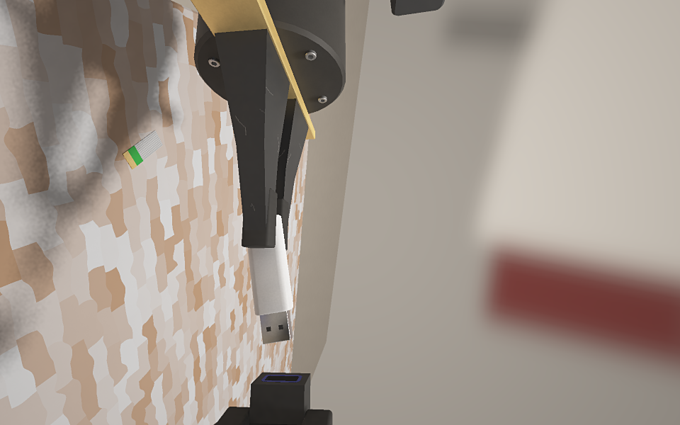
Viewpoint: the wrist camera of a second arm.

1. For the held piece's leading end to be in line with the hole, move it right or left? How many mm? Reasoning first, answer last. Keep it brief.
Tip at (278, 340), hole at (282, 378)
Gap along the axis ≈ 12.1 mm
Pushed straight in, it lands at (277, 372)
Its miss has a component of 5.3 px left
Scale that way ≈ 2.54 px/mm
Offset = 5.3 / 2.54 = 2.1 mm
So: right, 2.1 mm
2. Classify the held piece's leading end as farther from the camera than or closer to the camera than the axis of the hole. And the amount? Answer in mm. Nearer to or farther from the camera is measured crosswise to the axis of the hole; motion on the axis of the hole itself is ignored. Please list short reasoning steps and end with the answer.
Tip at (278, 340), hole at (282, 378)
Gap along the axis ≈ 12.1 mm
Pushed straight in, it lands at (277, 372)
Its miss has a component of 6.7 px farther from the camera
Scale that way ≈ 0.87 px/mm
Offset = 6.7 / 0.87 = 7.7 mm
So: farther, 7.7 mm
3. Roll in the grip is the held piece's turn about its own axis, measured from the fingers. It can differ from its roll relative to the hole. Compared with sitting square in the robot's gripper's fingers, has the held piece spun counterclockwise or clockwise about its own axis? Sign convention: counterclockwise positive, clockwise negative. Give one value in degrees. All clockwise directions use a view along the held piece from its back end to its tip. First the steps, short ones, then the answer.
Across its tip, its midline runs from (264, 343) to (291, 338)
Square in the fingers, that would run from (264, 343) to (291, 338)
So it's rolled about 0°
So: 0
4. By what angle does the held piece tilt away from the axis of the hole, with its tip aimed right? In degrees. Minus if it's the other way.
9
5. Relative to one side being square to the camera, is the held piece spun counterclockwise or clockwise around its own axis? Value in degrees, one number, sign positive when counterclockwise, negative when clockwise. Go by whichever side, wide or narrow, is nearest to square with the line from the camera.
-19
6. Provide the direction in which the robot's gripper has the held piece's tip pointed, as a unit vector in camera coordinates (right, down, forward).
[0.17, 0.97, -0.17]
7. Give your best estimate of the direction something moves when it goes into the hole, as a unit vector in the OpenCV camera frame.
[0.00, 0.98, -0.19]
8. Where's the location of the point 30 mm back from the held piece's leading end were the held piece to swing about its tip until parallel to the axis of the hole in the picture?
(280, 268)
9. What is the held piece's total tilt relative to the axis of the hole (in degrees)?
9 degrees
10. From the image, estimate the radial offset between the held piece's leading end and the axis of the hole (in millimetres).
8.0 mm
